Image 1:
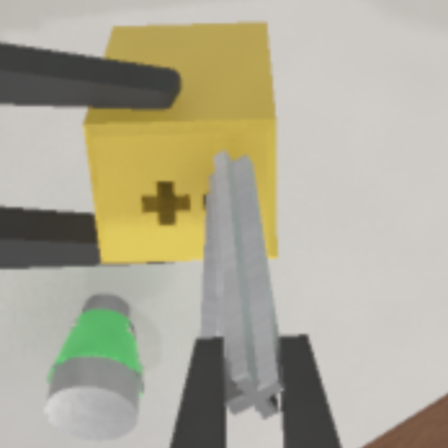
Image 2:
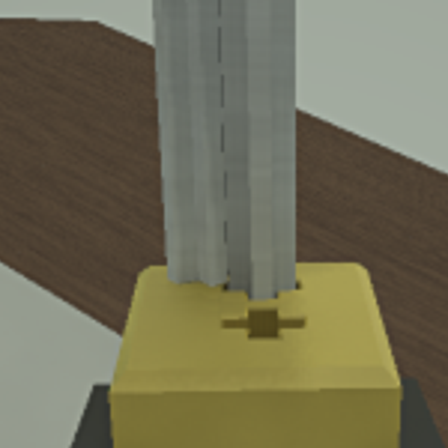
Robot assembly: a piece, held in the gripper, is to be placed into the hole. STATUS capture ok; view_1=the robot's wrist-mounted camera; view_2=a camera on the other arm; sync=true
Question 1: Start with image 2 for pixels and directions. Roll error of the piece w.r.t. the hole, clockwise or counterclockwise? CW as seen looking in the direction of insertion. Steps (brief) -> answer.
Across its tip, its midline runs from (175, 283) to (229, 273)
Matched to the hole, that would run from (172, 279) to (233, 277)
So it's rolled about 29° counterclockwise
Final answer: Counterclockwise
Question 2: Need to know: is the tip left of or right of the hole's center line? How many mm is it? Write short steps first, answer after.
Tip at (202, 278), hole at (263, 321)
Gap along the axis ≈ 0.8 mm
Pushed straight in, it lands at (202, 283)
Its miss has a component of 59.5 px left
Scale that way ≈ 7.18 px/mm
Offset = 59.5 / 7.18 = 8.3 mm
Final answer: 8.3 mm left
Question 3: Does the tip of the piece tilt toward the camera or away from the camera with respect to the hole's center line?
Toward
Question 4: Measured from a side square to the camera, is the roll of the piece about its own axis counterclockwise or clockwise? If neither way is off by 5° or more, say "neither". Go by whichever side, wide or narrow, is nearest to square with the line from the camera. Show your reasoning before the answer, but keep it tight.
Across its tip, its midline runs from (175, 283) to (229, 273)
Square to the camera, that would run from (172, 279) to (233, 277)
So it's rolled about 27° counterclockwise
Final answer: Counterclockwise
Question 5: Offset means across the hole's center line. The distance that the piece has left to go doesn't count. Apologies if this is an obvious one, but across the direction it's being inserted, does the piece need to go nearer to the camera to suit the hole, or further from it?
nearer
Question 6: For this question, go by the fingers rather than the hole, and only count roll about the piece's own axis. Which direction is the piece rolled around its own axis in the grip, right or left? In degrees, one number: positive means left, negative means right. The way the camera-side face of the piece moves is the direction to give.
-29
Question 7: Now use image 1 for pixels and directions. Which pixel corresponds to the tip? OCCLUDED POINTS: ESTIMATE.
(230, 169)
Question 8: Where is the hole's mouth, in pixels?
(166, 204)
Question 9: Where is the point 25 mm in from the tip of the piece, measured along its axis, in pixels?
(236, 223)
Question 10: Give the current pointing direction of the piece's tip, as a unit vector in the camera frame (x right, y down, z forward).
[-0.07, -0.60, 0.80]
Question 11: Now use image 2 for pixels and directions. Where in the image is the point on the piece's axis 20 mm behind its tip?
(196, 137)
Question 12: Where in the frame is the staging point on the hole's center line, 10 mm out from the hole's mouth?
(262, 249)
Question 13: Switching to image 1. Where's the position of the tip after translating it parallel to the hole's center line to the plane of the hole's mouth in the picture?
(230, 167)
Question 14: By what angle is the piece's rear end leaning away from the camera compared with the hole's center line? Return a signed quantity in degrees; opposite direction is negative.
0
